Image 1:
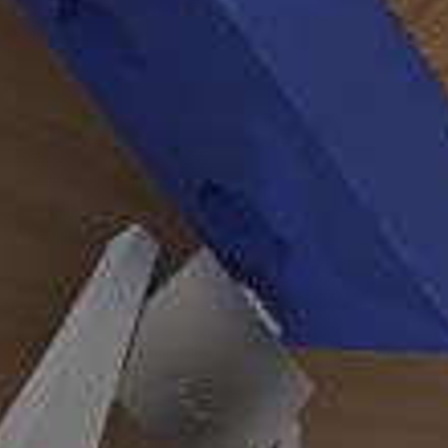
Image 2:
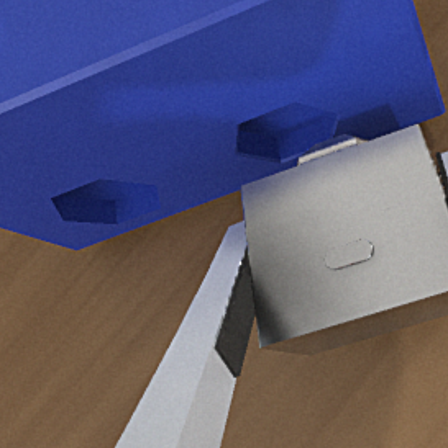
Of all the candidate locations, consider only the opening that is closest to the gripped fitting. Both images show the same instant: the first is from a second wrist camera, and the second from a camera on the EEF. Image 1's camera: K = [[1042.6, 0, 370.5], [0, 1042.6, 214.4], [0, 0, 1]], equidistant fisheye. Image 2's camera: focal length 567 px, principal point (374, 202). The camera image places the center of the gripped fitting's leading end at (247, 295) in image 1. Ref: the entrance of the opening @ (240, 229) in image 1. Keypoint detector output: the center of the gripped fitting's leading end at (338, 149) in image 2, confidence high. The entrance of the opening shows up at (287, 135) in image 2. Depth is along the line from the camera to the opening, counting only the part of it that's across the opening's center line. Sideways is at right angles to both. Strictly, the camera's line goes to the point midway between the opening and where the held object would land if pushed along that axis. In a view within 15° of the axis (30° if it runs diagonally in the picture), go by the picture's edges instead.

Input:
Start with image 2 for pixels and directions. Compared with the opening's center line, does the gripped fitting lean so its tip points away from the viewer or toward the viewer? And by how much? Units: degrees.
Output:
0°
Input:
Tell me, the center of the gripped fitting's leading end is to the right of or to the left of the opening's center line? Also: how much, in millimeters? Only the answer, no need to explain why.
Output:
right, 9.6 mm
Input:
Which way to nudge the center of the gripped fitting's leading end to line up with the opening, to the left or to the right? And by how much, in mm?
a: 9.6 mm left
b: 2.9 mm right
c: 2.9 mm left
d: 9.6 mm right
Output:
a
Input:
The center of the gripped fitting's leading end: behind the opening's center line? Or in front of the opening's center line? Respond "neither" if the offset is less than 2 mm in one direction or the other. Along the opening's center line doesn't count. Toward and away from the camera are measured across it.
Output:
in front
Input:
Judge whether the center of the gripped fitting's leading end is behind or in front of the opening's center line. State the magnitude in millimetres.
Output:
in front, 2.8 mm
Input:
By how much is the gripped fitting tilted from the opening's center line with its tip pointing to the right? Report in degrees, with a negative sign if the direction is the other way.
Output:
1
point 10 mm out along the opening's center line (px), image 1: (208, 264)
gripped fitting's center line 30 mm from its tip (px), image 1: (146, 408)
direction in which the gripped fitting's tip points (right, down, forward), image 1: [0.55, -0.64, 0.54]
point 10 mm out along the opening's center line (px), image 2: (297, 176)
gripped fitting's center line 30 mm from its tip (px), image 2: (373, 288)
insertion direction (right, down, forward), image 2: [-0.26, -0.89, 0.36]
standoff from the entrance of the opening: 7.7 mm
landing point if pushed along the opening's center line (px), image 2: (329, 118)
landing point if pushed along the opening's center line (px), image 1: (271, 267)
